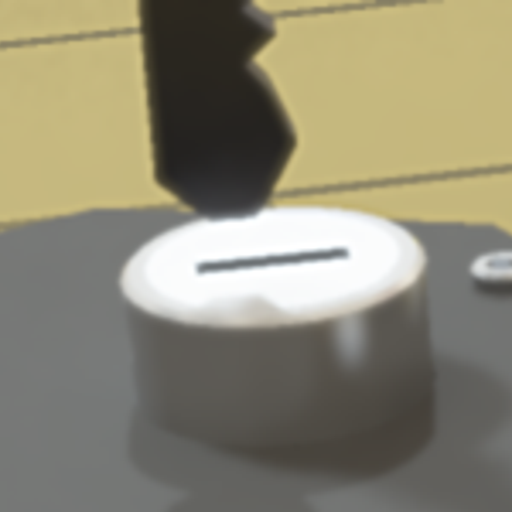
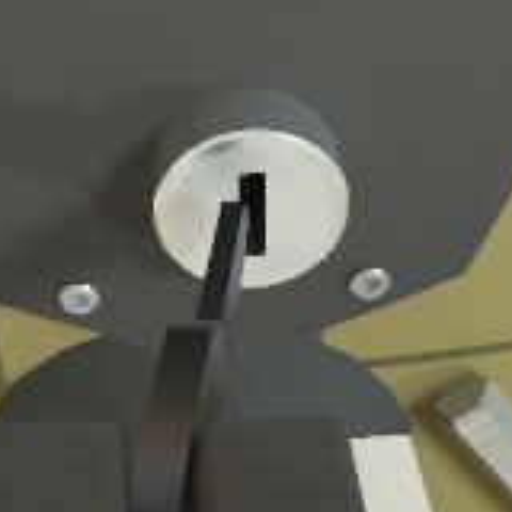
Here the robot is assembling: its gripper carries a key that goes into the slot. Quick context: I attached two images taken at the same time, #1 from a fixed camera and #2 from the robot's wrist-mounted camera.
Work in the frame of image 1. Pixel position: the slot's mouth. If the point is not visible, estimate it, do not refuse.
(272, 261)

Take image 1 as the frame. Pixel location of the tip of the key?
(233, 213)

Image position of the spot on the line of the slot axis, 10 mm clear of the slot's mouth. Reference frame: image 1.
(256, 96)

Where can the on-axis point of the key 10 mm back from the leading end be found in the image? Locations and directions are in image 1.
(220, 58)

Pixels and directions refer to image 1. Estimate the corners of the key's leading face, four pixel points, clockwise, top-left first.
(209, 206), (254, 203), (256, 220), (211, 223)

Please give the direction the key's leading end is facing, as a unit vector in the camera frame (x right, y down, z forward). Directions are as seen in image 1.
[0.01, 0.76, 0.65]

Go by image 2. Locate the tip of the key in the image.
(236, 222)

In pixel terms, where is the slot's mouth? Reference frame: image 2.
(252, 215)

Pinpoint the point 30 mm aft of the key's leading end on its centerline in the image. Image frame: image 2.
(182, 484)

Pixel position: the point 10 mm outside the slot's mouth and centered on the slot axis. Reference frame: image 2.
(261, 284)

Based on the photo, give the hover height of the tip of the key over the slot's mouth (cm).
0.4 cm

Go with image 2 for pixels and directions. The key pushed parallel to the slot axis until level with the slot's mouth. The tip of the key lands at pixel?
(233, 197)

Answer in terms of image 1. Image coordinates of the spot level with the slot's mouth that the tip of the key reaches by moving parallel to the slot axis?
(239, 275)

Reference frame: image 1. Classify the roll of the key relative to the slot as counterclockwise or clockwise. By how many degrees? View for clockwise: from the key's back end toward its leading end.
clockwise, 2 degrees

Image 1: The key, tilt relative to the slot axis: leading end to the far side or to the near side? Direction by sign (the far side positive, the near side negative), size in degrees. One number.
10

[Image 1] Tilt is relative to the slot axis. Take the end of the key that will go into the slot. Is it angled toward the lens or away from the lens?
Away from the lens

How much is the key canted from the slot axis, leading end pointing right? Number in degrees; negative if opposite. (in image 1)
-1

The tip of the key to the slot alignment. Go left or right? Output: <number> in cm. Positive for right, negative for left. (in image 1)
0.2

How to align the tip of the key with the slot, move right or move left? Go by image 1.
right

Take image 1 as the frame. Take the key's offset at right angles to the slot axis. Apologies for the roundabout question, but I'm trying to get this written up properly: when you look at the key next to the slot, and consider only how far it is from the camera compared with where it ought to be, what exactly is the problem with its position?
It's too close to the camera

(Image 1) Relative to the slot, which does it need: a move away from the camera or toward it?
away
